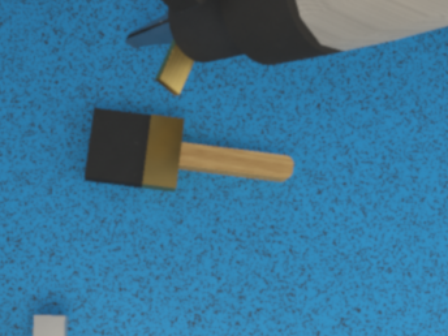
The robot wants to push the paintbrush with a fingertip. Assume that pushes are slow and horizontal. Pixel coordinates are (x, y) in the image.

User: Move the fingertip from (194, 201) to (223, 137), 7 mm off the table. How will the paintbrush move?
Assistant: It slides, and turns counterclockwise by about 25° (seen from above).

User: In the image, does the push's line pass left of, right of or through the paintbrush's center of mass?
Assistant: Right of it

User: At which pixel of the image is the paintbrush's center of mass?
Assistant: (168, 154)

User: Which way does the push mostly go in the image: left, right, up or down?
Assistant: up
